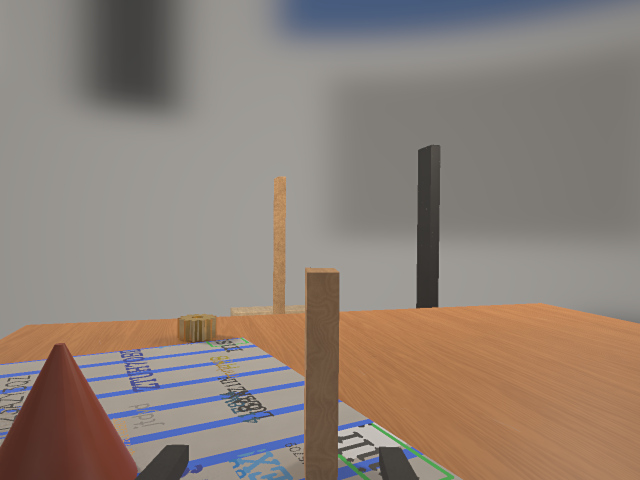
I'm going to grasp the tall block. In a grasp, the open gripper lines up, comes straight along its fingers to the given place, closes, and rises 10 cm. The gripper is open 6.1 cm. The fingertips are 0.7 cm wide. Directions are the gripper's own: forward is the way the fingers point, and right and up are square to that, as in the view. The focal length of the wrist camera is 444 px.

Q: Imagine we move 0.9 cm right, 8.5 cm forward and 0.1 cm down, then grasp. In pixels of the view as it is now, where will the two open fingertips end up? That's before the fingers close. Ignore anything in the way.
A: (256, 372) and (375, 373)

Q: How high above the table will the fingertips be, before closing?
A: 5.1 cm

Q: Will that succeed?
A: Yes
